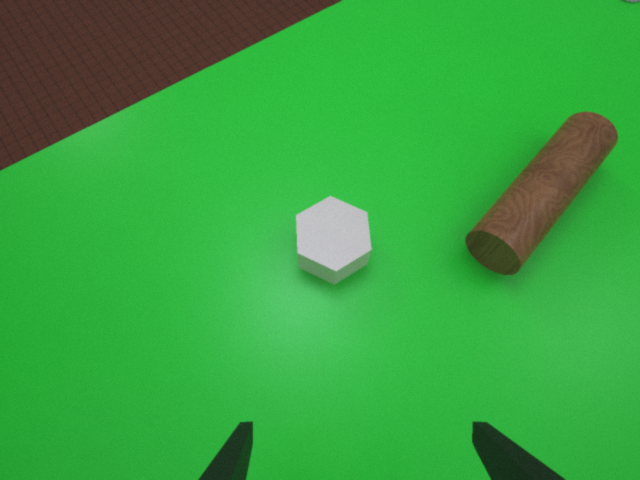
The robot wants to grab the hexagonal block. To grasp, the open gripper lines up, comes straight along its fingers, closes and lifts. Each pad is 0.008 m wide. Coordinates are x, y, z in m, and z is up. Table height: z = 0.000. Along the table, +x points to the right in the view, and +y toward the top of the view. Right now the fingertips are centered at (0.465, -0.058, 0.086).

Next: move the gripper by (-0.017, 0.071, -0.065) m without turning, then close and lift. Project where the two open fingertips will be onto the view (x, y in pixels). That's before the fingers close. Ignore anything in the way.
(242, 280) and (374, 280)

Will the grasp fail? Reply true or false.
true
